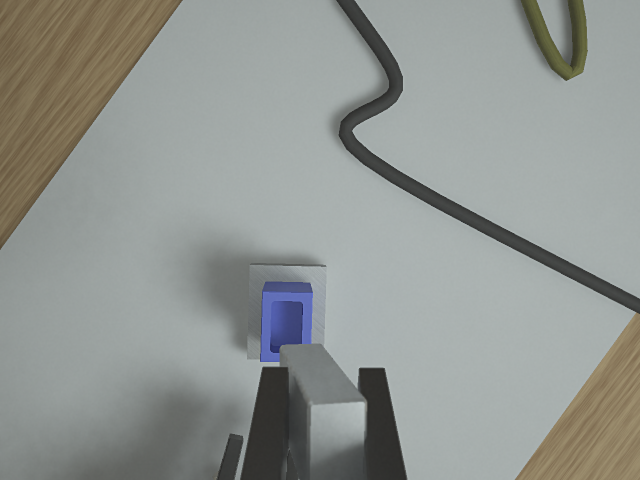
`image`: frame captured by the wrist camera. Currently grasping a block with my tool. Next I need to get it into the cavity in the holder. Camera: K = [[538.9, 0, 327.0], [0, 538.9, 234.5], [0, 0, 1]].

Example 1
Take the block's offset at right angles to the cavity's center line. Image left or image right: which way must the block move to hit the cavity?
Image left

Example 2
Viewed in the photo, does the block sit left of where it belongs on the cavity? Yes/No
No

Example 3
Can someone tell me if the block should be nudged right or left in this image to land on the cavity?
It should be nudged left.

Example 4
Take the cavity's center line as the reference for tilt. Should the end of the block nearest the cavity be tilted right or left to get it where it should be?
right

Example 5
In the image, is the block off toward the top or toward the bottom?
Top

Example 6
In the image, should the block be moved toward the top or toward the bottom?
Bottom
